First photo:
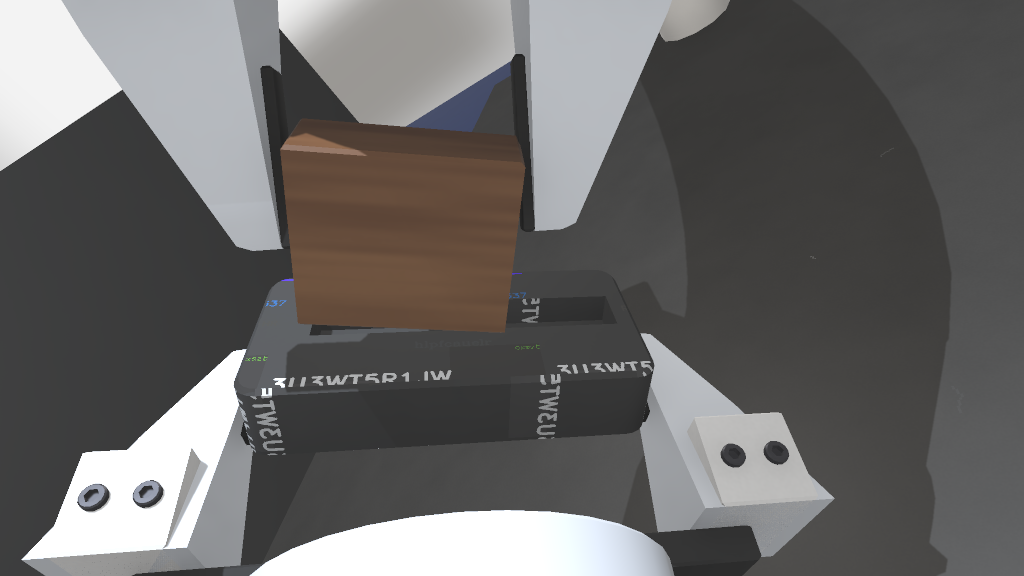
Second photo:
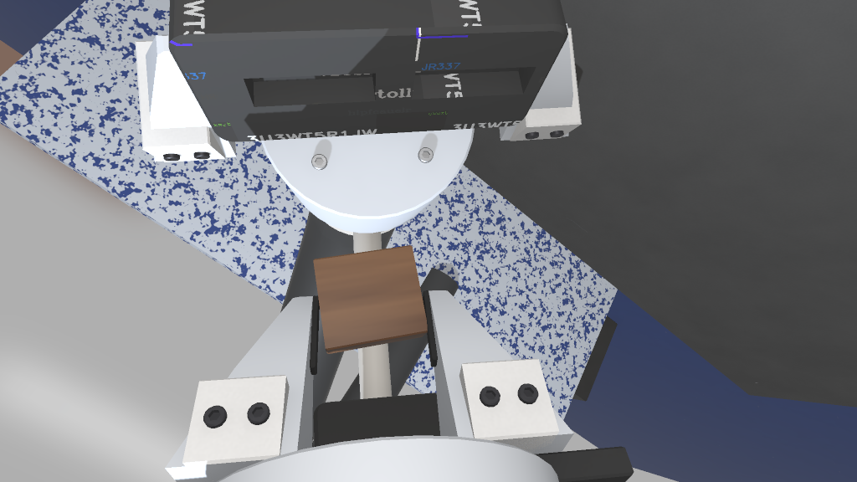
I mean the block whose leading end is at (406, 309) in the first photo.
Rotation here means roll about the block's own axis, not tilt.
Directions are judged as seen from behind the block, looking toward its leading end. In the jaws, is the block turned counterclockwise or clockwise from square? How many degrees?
clockwise, 3°
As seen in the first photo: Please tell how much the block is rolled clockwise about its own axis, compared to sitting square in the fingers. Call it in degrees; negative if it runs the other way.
3
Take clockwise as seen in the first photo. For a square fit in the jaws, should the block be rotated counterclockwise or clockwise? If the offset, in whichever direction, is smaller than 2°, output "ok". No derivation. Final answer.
counterclockwise
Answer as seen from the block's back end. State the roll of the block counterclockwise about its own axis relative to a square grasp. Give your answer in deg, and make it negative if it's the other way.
-3
